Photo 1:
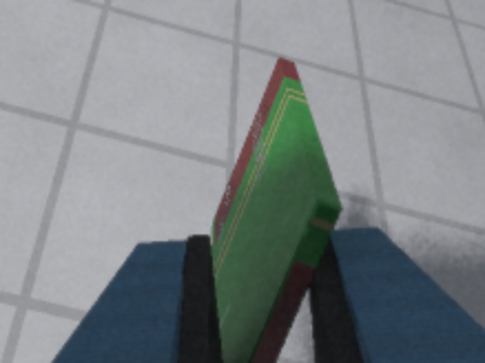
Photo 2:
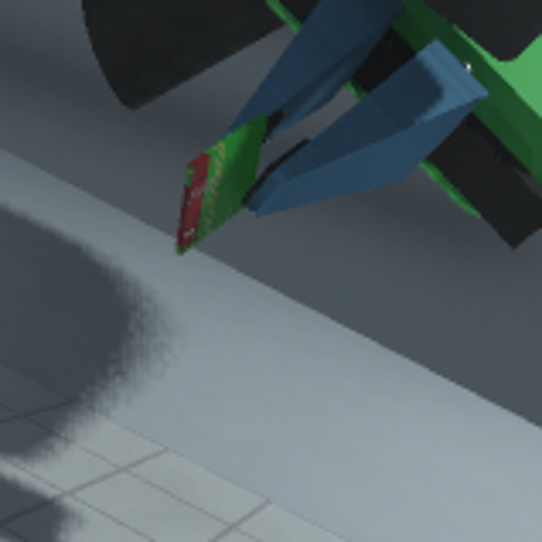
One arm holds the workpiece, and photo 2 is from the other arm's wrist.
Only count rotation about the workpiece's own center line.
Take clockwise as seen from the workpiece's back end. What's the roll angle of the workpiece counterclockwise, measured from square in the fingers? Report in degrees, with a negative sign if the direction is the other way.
-26
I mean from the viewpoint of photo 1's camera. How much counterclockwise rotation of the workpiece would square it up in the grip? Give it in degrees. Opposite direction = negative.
+26
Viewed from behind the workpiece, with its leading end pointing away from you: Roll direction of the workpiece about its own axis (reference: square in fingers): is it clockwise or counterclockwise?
clockwise
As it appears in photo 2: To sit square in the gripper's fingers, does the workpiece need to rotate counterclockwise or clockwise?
clockwise
